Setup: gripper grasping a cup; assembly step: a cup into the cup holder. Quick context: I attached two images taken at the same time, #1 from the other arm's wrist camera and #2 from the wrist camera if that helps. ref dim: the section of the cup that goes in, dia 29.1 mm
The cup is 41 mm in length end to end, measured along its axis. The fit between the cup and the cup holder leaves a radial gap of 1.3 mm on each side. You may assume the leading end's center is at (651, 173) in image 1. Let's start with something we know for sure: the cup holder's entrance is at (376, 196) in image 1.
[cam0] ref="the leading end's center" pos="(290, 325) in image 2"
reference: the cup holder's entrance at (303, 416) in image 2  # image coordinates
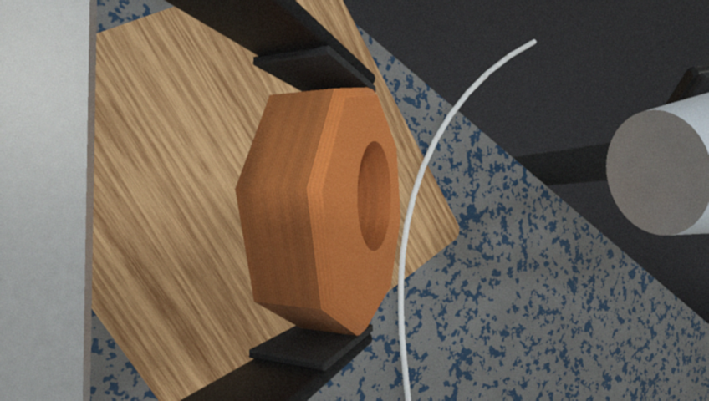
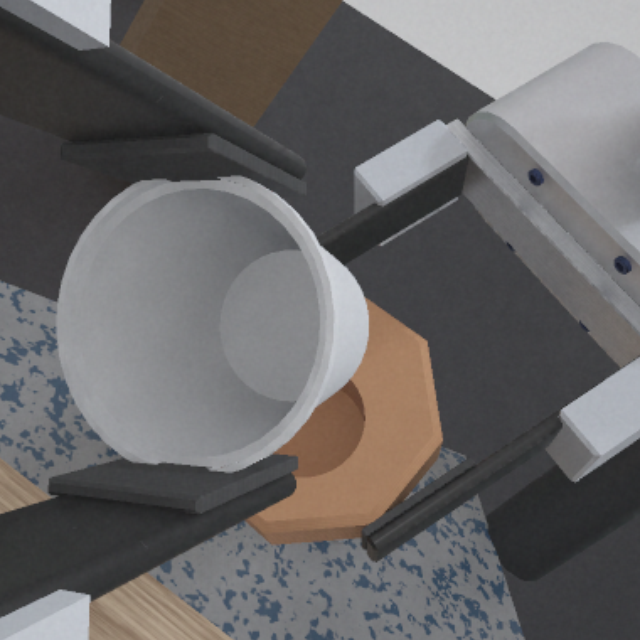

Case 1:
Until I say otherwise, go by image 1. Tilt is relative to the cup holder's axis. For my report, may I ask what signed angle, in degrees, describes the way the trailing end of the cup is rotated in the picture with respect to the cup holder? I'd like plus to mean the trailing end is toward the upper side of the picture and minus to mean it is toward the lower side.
+9°

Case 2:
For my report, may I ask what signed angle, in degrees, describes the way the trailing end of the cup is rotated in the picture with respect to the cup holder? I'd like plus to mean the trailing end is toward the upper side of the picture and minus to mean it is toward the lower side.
+9°

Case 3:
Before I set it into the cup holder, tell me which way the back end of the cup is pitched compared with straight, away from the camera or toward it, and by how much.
Away from the camera by 26°

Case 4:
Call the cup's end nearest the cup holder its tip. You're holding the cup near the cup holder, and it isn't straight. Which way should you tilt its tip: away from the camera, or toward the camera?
away

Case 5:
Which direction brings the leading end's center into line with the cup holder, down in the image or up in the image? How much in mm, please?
Down, 5 mm

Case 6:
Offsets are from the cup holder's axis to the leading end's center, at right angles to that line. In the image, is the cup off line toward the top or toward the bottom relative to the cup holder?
Toward the top
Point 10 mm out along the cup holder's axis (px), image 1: (410, 196)
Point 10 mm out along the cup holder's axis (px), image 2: (299, 403)
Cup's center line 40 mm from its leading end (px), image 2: (188, 322)
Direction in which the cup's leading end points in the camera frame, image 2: [0.38, 0.03, 0.93]
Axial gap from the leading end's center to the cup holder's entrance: 67 mm
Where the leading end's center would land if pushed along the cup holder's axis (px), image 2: (314, 433)
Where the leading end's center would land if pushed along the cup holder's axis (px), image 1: (376, 177)
